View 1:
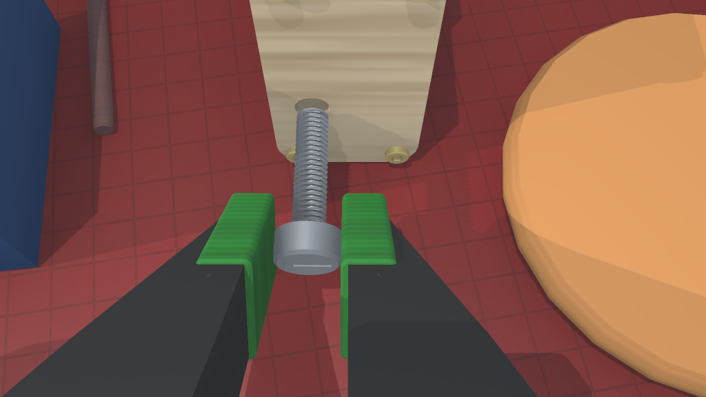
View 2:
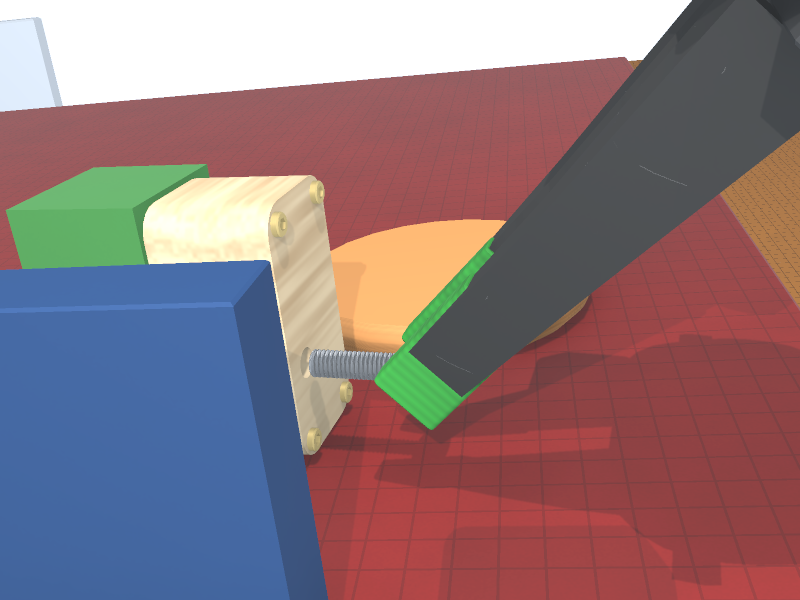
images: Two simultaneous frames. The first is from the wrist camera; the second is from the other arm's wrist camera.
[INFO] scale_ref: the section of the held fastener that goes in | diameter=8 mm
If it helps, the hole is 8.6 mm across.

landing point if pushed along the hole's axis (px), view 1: (313, 108)
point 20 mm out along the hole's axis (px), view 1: (310, 180)
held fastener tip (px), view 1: (312, 115)
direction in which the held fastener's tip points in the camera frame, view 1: [0.00, -0.90, 0.43]
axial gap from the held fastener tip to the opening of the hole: 2 mm
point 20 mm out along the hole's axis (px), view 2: (375, 365)
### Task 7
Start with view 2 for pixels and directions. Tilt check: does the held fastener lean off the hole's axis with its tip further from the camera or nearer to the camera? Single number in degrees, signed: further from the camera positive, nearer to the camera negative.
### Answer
0
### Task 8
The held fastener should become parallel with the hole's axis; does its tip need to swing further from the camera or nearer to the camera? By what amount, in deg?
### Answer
0 deg
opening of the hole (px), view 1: (312, 108)
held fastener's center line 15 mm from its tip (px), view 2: (365, 365)
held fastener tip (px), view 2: (313, 363)
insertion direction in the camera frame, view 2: [-0.95, -0.02, 0.30]
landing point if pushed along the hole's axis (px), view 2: (307, 362)
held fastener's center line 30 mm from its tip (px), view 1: (308, 229)
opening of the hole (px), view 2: (306, 362)
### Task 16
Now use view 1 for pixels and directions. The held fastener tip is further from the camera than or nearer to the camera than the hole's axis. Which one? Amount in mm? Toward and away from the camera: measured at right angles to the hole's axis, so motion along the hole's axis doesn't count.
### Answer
0 mm
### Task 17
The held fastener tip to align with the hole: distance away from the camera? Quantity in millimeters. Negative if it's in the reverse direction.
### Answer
0
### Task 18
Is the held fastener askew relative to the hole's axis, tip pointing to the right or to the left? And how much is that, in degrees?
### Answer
0 deg
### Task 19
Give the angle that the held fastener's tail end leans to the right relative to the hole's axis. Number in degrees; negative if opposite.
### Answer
0
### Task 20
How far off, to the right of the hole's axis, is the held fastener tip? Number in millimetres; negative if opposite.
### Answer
0
